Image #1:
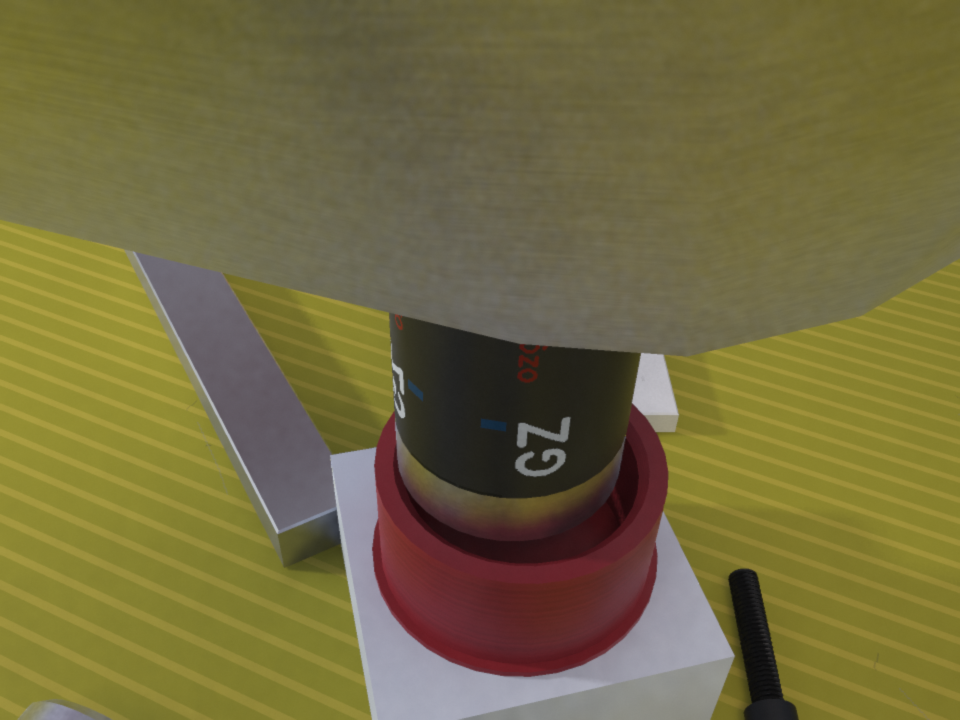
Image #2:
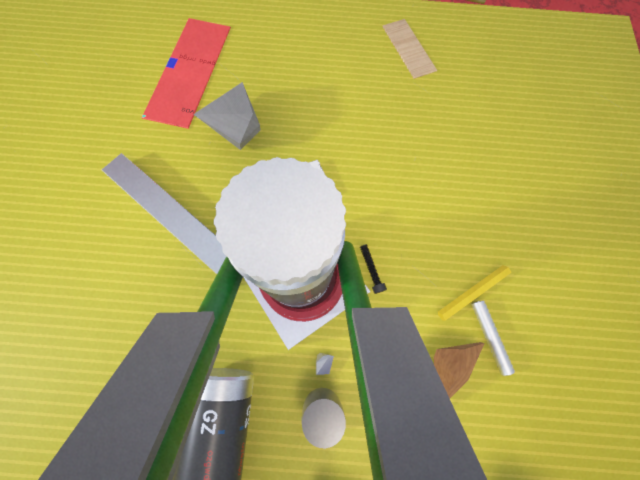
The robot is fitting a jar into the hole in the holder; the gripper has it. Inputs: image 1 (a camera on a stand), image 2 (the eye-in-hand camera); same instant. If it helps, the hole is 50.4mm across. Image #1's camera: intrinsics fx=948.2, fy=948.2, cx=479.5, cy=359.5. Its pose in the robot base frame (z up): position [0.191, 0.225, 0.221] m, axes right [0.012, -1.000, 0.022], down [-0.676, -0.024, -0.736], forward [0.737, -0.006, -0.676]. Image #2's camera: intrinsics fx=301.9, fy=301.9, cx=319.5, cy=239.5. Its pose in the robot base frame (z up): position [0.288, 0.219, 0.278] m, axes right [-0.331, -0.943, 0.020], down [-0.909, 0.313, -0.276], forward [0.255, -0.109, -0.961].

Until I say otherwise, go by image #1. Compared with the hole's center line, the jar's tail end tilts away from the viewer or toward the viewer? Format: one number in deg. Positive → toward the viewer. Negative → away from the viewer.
0.0
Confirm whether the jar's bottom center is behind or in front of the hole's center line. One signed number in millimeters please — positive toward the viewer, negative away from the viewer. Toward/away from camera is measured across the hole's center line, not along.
-0.3
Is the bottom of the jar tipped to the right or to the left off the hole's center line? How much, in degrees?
0.0 deg
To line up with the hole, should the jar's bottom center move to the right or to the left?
Right
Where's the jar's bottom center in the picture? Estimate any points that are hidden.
[508, 456]
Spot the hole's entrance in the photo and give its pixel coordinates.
[521, 459]
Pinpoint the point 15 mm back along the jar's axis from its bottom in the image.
[511, 407]
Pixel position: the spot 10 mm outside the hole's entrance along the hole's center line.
[523, 427]
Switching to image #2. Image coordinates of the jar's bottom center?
[297, 272]
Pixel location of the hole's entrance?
[301, 271]
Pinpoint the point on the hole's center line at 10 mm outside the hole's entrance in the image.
[300, 269]
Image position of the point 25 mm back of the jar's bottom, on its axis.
[295, 265]
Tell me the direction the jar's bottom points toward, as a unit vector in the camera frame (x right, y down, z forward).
[-0.02, 0.28, 0.96]
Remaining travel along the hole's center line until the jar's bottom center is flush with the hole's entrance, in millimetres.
0.1 mm
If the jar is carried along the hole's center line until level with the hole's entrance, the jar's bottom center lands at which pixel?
[297, 272]
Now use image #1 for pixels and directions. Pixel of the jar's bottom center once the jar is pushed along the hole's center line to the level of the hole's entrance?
[508, 457]
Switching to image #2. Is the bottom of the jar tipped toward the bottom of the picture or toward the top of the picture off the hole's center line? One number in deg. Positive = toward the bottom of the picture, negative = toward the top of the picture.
0.0
